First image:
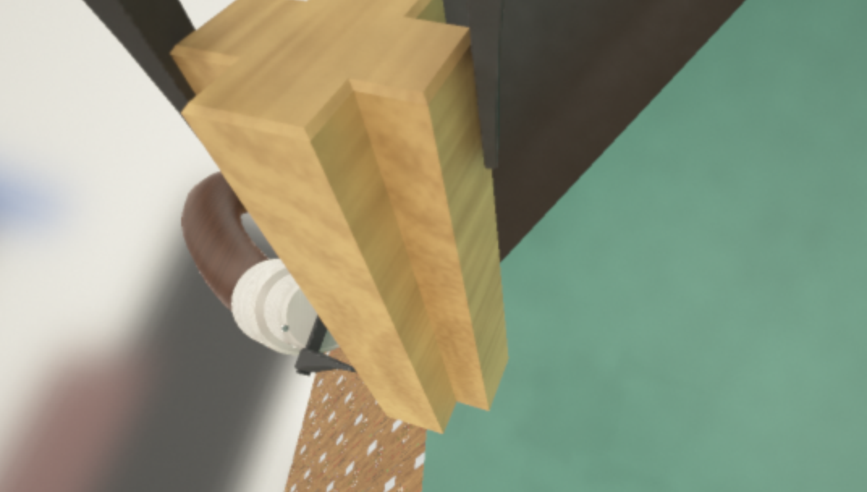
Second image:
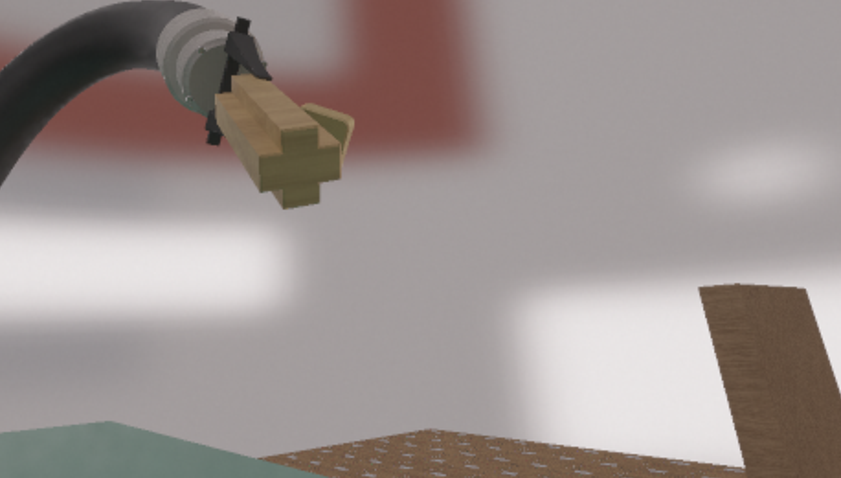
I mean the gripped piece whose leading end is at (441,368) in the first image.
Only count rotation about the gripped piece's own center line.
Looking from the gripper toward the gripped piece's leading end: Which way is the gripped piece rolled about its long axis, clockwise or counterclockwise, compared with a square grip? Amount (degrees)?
clockwise, 17 deg
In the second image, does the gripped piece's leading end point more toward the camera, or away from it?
toward
